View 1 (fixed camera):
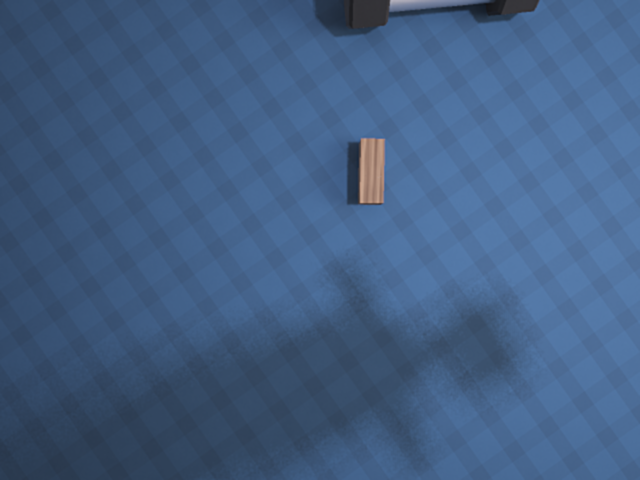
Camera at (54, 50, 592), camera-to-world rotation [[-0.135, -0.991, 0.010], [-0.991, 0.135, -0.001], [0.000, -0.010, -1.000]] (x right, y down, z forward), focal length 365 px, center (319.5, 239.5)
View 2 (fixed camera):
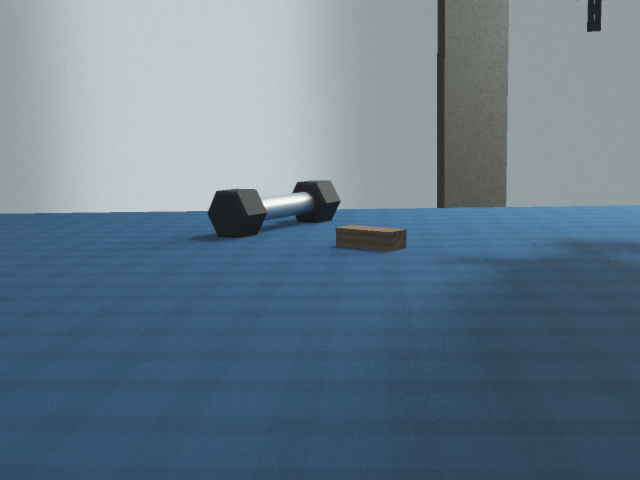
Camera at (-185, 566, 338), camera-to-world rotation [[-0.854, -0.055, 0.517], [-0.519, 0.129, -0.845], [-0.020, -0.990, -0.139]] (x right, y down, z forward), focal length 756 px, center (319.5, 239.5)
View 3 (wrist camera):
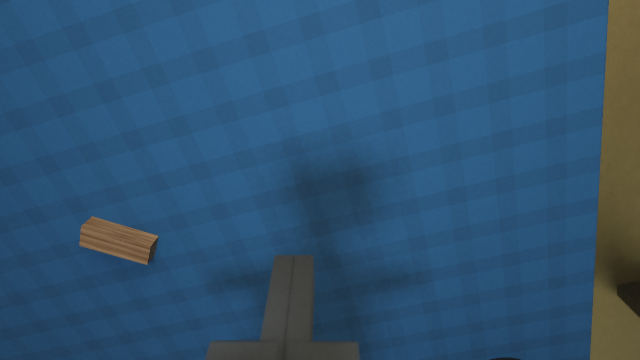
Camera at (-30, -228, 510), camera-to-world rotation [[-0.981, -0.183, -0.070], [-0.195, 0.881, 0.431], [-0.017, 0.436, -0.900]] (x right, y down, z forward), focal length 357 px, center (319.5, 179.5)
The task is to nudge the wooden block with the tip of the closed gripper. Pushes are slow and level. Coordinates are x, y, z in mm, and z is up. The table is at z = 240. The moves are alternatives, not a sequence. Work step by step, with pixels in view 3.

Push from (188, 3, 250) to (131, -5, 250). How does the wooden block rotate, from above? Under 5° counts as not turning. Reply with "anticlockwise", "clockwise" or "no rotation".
Center of mass: (119, 240)
Path: (35, 237) to (100, 241)
The line of the push goes through the center of mass.
That leaves almost no lever to turn it.
Answer: no rotation

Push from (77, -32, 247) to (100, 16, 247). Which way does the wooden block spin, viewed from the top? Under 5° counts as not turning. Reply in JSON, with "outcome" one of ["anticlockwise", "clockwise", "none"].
Center of mass: (119, 240)
Path: (163, 224) to (137, 262)
Looking along the push, its line passes 23 mm left of the center of mass.
Pushing on the left turns it clockwise.
Answer: {"outcome": "clockwise"}
